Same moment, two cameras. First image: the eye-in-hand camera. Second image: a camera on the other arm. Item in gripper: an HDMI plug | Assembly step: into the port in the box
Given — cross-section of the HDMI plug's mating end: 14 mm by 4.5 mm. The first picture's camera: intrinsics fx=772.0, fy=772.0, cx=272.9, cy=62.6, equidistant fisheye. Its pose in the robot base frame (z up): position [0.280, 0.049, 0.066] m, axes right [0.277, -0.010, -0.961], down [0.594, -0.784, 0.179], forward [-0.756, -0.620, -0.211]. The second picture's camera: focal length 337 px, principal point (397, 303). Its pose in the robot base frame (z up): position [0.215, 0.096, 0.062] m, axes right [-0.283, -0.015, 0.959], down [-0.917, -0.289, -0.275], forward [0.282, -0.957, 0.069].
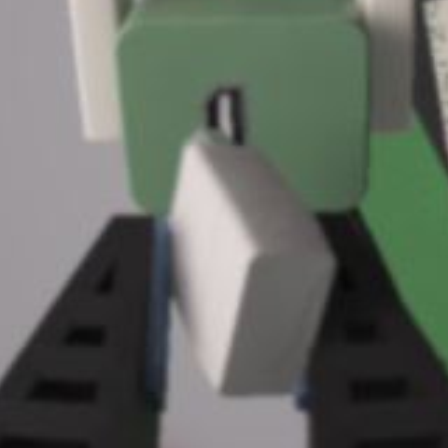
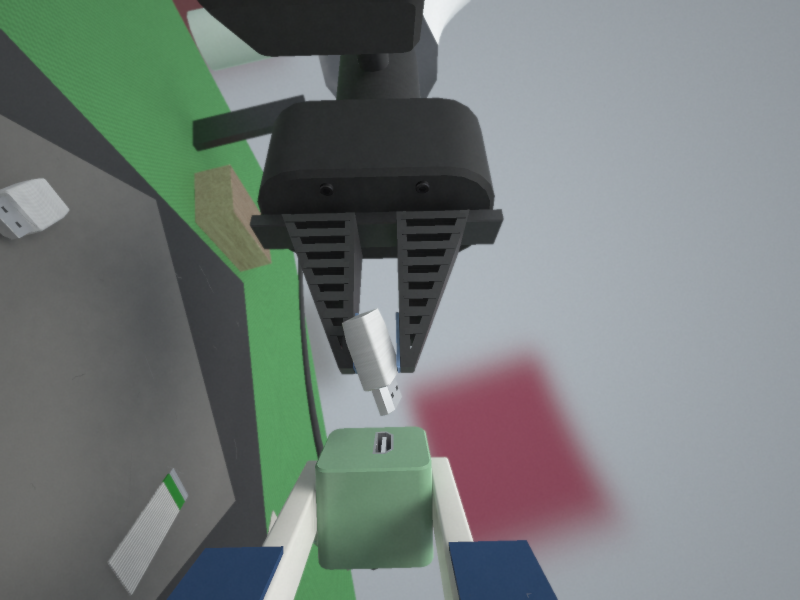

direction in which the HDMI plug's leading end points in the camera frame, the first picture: [-0.31, -0.28, 0.91]
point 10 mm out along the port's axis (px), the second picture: (383, 412)
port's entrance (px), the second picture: (383, 442)
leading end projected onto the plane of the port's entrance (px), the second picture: (393, 441)
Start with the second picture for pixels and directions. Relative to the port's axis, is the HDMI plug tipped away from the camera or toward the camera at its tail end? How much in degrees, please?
0 degrees
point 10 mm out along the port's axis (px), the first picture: (221, 170)
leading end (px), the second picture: (392, 405)
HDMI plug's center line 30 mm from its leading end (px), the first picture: (271, 320)
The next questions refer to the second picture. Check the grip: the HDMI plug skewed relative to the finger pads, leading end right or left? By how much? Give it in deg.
right, 18 degrees
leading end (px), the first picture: (194, 180)
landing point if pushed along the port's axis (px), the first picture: (201, 139)
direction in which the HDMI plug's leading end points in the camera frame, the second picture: [0.33, 0.94, 0.07]
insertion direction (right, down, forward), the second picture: [0.02, 1.00, 0.05]
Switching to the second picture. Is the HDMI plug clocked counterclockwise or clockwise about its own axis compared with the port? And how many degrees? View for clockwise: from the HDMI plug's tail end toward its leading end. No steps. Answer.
clockwise, 14 degrees
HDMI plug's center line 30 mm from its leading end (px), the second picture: (362, 319)
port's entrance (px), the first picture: (225, 137)
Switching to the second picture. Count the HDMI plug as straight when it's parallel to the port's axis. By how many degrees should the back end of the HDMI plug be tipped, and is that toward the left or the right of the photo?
18°, toward the right.
